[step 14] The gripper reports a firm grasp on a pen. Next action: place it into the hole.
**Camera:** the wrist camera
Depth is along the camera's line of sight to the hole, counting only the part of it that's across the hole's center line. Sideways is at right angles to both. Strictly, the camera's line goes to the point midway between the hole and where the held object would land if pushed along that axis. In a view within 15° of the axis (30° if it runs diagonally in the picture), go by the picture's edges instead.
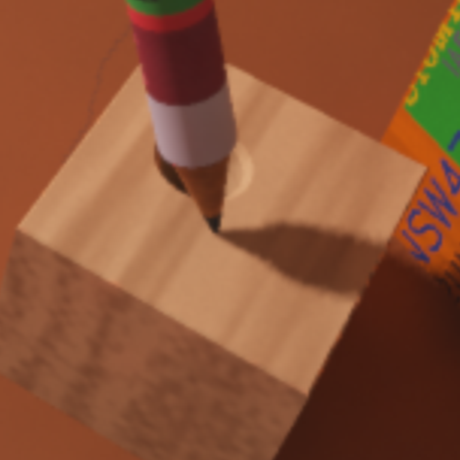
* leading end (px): (215, 231)
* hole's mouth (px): (203, 161)
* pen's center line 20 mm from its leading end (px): (190, 104)
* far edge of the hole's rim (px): (215, 132)
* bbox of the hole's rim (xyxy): [161, 127, 245, 195]
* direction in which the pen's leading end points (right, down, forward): [0.24, 0.78, 0.58]
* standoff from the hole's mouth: 0.3 mm
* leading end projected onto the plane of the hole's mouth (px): (215, 232)
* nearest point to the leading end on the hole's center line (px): (204, 159)
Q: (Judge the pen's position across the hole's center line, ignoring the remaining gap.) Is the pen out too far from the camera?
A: No
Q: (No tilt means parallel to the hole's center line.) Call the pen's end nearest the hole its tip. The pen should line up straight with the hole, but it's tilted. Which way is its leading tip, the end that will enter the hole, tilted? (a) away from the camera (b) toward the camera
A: b
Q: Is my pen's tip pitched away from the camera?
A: No.
